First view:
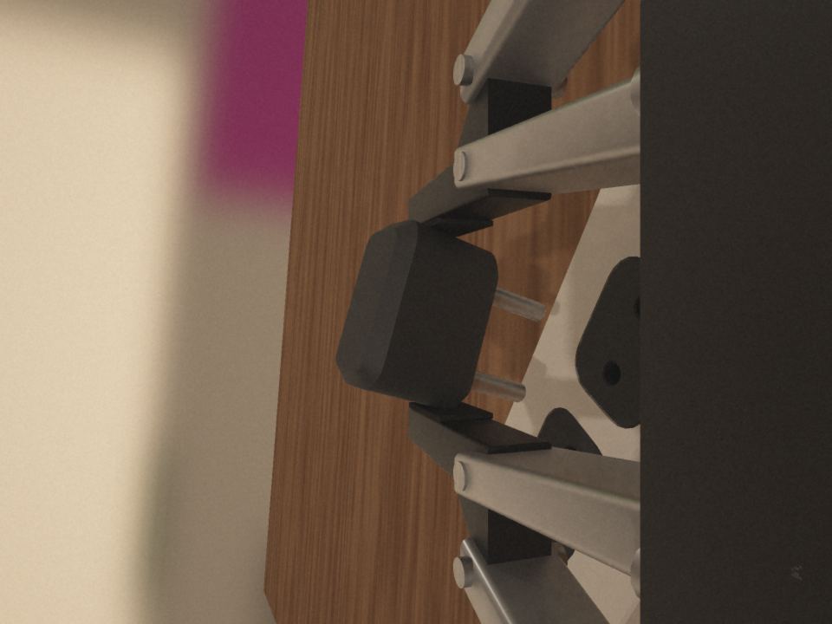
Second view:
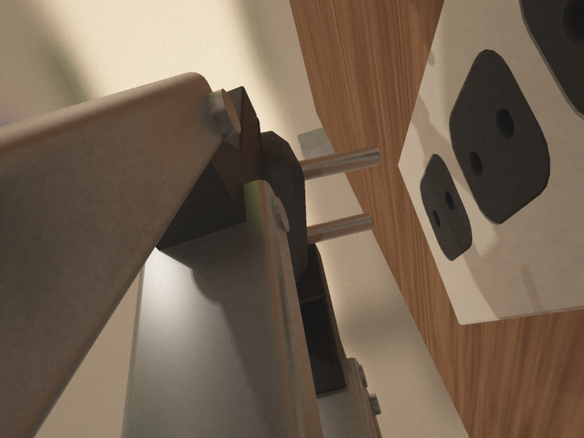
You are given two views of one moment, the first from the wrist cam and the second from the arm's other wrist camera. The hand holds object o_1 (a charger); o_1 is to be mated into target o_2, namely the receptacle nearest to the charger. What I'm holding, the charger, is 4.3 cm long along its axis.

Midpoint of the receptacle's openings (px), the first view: (626, 341)
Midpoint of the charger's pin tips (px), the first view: (530, 352)
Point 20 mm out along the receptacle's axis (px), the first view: (558, 335)
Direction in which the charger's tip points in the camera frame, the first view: [0.84, 0.28, 0.46]
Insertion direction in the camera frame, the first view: [0.92, 0.09, 0.37]
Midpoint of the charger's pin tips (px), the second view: (373, 189)
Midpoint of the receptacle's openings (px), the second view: (488, 146)
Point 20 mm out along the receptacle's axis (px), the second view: (399, 173)
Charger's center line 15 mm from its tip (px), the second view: (311, 203)
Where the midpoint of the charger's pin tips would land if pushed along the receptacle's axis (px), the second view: (482, 157)
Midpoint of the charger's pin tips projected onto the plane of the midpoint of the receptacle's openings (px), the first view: (619, 359)

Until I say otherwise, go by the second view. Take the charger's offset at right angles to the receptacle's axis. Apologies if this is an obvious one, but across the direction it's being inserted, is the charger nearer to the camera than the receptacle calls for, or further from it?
further

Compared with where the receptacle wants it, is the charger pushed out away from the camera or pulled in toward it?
Pushed out

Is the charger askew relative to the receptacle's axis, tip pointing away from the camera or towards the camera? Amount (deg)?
Away, 12 deg

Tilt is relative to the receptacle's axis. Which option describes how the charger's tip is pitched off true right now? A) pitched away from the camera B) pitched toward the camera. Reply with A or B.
A

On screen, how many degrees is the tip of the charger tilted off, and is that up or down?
4°, down

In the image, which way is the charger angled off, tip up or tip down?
Tip down

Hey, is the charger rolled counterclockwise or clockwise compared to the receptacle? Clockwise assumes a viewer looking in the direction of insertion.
Counterclockwise

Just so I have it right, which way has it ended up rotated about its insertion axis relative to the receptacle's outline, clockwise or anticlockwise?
Anticlockwise

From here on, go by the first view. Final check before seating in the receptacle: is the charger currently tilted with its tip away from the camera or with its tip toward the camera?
It is tilted with its tip 7° away from the camera.

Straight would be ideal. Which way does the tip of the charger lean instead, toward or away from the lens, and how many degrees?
Away from the lens, 7°
